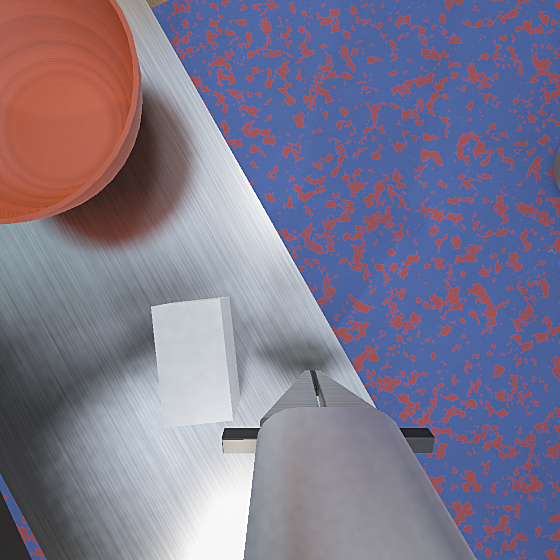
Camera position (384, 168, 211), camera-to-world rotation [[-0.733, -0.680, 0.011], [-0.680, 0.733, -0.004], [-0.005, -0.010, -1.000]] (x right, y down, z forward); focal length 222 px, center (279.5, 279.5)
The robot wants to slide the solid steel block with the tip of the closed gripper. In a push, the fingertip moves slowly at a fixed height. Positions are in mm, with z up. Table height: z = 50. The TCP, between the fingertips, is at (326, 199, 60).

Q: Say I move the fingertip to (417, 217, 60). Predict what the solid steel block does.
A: It slides, and turns counterclockwise by about 35° (seen from above).

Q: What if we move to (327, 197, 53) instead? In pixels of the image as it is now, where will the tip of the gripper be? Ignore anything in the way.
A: (311, 366)

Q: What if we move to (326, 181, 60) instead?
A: (331, 353)
